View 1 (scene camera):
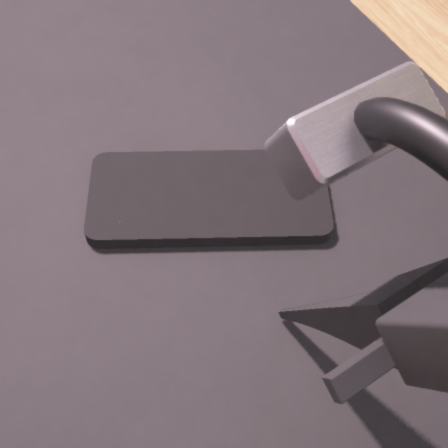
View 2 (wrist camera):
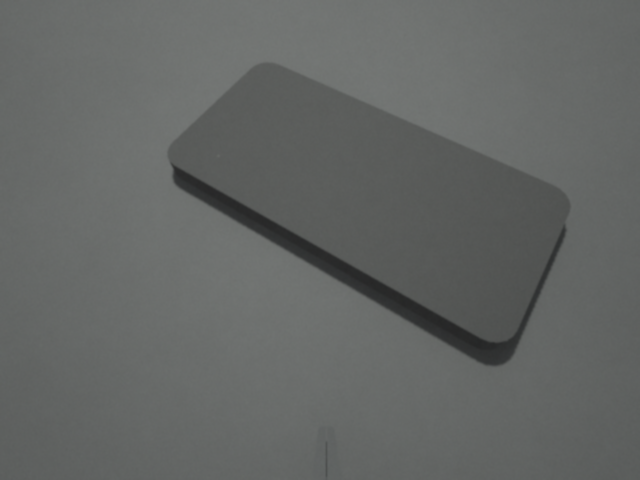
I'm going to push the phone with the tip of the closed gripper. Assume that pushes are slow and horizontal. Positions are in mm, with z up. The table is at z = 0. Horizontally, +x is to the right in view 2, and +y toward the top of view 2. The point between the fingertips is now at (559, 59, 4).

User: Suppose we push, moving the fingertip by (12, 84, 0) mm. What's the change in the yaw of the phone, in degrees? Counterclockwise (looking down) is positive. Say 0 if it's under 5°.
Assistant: 0

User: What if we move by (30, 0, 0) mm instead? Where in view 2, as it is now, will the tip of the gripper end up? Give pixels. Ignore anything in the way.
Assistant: (432, 431)
